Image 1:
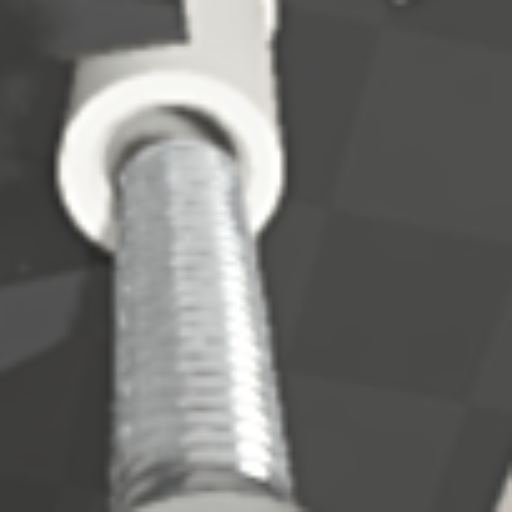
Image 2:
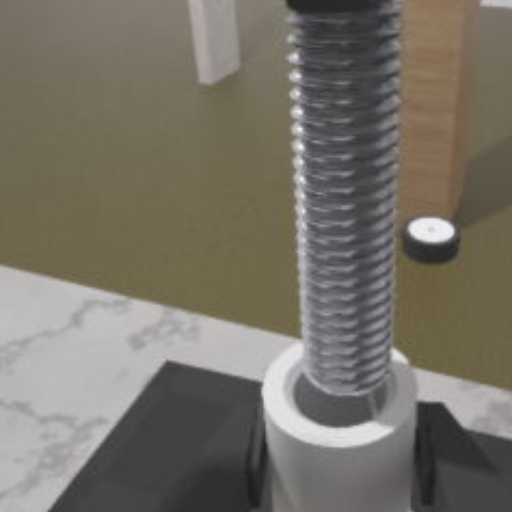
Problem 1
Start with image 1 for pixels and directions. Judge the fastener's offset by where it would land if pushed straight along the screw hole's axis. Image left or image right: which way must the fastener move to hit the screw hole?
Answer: Image left

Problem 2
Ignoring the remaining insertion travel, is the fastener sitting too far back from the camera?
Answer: Yes.

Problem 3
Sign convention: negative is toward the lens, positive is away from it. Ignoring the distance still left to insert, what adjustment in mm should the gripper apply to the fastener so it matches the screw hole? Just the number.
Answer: -1.5

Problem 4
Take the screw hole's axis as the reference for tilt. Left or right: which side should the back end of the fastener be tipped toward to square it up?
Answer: Left

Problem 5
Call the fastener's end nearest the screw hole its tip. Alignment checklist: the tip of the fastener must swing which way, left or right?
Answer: right
